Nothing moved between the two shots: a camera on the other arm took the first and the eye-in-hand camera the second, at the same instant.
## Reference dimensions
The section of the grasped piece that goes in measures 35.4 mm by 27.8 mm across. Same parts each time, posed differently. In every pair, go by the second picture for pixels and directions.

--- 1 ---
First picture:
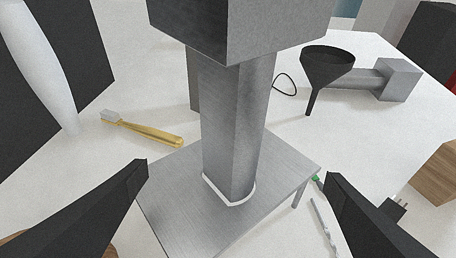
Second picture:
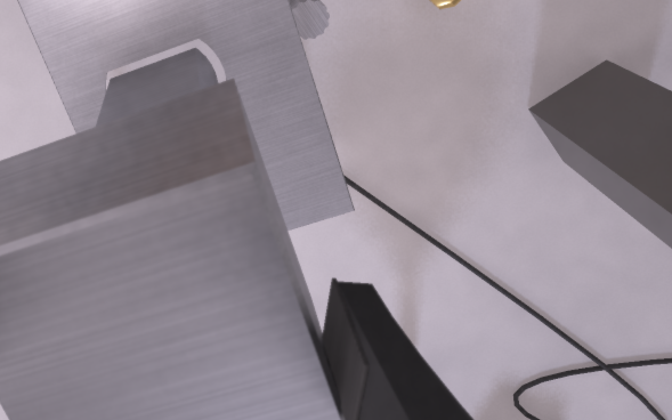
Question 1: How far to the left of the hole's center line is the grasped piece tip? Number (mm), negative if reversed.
+0.6

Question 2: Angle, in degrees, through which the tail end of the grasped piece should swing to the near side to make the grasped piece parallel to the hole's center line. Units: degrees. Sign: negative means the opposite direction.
-0.4

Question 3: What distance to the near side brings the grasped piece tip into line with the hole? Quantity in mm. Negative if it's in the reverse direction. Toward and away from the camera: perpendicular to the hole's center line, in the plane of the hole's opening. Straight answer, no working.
+0.3

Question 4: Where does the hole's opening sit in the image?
[165, 89]

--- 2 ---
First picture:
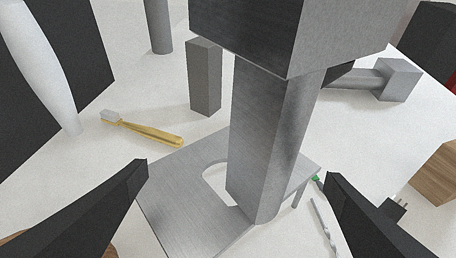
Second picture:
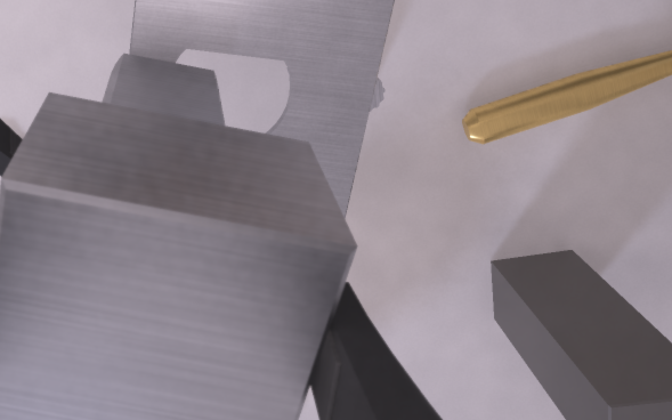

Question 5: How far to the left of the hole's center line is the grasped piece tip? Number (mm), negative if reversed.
+21.3

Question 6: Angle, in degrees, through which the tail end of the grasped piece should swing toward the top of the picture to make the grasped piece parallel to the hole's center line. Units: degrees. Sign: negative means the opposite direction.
+2.3

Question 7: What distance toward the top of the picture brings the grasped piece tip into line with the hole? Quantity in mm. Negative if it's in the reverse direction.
-0.1

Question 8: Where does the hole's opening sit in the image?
[229, 91]
